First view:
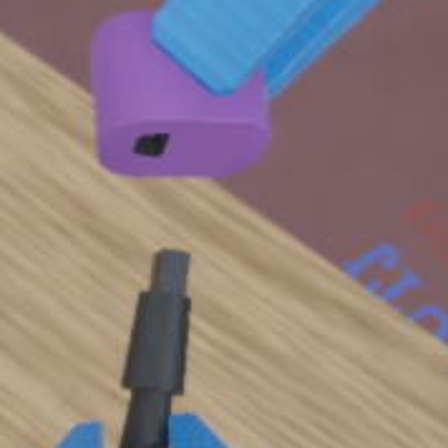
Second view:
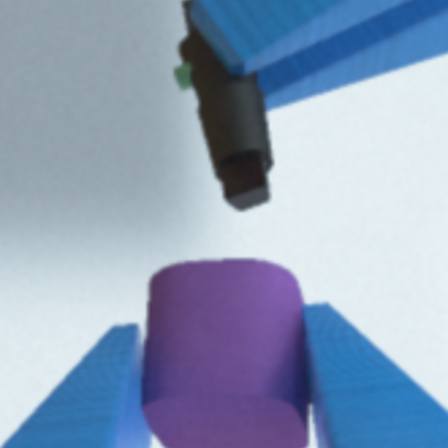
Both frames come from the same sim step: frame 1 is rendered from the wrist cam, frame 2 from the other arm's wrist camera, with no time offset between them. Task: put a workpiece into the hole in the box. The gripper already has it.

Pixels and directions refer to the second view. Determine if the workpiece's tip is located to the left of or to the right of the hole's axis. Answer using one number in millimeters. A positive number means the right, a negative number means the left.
-0.5
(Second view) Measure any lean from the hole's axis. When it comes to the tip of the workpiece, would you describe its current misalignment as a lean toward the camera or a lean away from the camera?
Toward
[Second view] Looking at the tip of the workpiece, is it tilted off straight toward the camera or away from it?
Toward
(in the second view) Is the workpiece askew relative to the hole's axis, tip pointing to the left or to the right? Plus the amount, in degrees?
Right, 10°
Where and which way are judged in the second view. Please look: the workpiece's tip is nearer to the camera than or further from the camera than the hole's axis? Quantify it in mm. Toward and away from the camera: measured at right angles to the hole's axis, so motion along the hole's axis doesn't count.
Nearer, 1.8 mm
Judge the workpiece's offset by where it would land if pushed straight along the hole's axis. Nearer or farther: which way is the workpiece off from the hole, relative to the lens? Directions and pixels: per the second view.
Nearer
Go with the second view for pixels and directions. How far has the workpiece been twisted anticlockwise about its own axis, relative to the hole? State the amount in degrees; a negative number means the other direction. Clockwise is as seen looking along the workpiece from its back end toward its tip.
-9
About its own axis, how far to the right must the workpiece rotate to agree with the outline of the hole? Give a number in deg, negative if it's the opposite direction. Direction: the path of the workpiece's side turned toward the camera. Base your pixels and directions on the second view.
9
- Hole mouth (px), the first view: (150,145)
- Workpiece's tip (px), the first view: (171,253)
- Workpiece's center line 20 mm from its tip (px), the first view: (154,373)
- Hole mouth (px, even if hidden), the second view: (250,315)
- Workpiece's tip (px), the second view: (250,200)
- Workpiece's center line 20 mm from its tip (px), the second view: (233,116)
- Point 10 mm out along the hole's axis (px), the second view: (252,258)
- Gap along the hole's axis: 19.9 mm
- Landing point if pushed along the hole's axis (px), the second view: (247,310)
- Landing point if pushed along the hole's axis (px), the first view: (161,145)
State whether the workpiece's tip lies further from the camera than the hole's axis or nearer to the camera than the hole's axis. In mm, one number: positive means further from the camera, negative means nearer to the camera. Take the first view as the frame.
0.5
